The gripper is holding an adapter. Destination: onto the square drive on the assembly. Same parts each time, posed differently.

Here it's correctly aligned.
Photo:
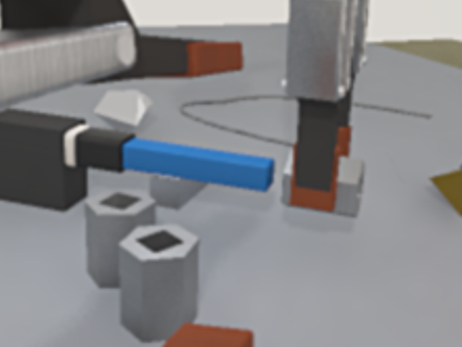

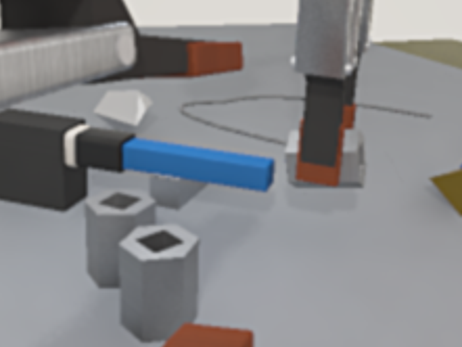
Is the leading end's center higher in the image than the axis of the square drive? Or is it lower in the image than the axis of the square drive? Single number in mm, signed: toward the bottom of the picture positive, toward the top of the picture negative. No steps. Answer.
-9

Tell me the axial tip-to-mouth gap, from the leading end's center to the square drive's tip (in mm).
7

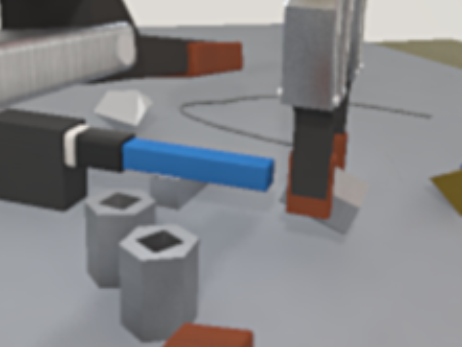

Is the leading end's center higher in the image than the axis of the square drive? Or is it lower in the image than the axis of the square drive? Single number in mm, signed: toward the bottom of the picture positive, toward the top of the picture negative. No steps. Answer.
-1

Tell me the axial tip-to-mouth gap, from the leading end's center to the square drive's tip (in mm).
10

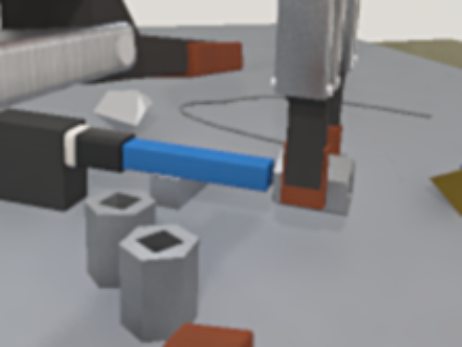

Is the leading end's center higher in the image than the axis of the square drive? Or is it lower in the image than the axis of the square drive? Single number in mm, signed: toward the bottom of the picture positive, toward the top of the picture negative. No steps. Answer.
0

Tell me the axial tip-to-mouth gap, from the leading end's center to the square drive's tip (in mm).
4

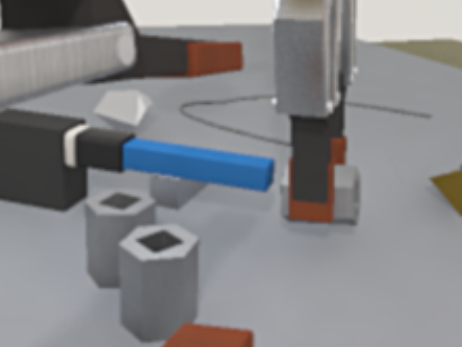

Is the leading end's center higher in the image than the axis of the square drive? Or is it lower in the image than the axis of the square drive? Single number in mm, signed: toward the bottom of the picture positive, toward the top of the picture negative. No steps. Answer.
7

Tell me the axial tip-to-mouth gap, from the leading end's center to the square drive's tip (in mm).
7

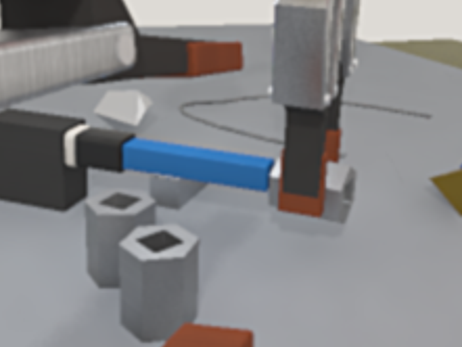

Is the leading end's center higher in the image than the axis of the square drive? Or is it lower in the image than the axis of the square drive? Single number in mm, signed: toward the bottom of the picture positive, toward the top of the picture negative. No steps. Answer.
2

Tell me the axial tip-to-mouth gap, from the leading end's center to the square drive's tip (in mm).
4

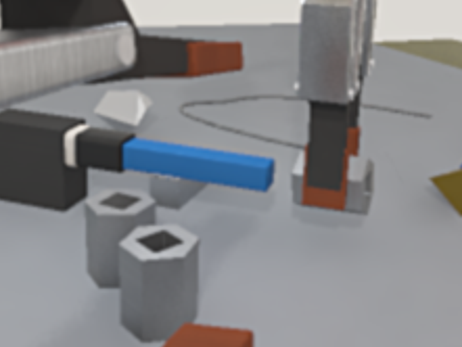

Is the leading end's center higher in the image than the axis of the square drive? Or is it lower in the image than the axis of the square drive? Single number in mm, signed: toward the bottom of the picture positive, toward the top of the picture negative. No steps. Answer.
-1

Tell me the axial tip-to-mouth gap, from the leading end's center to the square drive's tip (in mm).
11

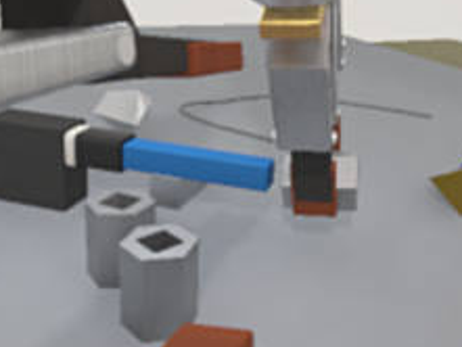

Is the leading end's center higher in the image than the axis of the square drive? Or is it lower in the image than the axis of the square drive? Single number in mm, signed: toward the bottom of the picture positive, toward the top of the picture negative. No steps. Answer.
0

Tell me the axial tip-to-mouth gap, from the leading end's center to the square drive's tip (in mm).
7
